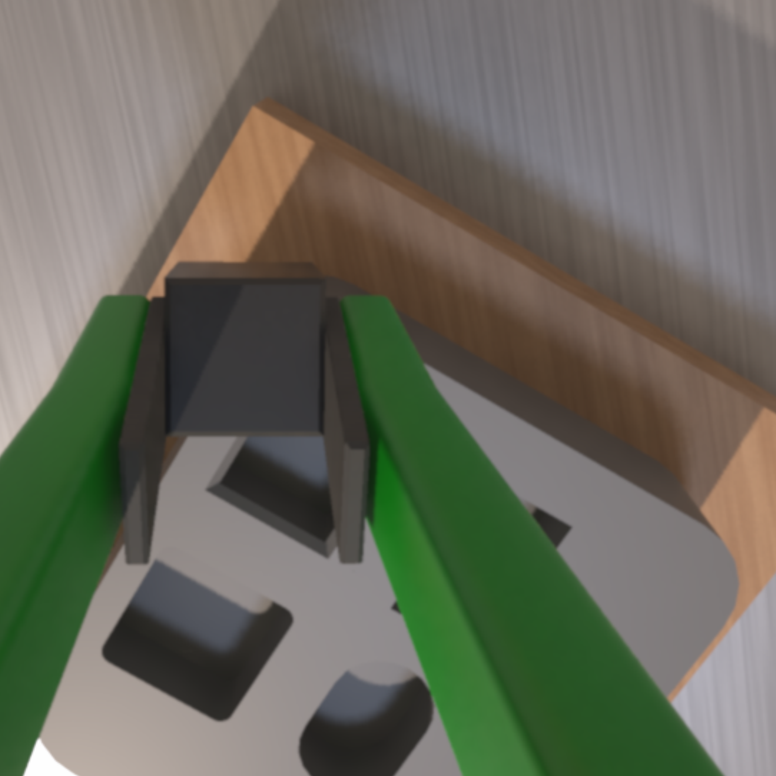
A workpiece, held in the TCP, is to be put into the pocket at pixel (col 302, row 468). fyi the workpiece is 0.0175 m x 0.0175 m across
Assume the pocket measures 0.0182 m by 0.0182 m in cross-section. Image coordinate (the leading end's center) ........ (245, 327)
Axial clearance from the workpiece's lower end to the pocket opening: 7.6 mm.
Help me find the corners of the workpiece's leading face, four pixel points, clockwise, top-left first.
(184, 266), (306, 266), (305, 387), (184, 387)

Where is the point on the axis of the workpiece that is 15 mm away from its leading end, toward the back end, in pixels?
(245, 344)

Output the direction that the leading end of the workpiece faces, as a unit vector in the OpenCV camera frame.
[-0.03, -0.12, 0.99]

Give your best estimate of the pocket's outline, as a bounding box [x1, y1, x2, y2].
[217, 386, 389, 547]

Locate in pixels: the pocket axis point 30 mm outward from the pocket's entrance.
(290, 570)

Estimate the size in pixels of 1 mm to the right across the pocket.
6.9

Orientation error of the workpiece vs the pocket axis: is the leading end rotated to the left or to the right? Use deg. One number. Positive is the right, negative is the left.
-4

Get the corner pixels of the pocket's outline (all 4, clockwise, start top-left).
(279, 386), (389, 448), (324, 547), (217, 487)

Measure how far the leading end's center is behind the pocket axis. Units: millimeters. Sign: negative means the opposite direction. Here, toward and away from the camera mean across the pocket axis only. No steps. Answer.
-21

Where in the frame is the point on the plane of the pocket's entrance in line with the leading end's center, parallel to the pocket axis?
(250, 312)

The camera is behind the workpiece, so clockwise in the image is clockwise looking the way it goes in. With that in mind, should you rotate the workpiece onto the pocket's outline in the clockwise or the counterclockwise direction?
Rotate it in the clockwise direction.

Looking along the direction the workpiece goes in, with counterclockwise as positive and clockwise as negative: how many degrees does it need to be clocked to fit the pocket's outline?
-30°

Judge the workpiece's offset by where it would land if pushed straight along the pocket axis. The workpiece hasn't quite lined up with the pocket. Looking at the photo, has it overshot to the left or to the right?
It has overshot to the left.

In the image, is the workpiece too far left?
Yes

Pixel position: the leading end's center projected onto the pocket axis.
(300, 490)

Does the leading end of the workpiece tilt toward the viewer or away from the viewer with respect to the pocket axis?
away
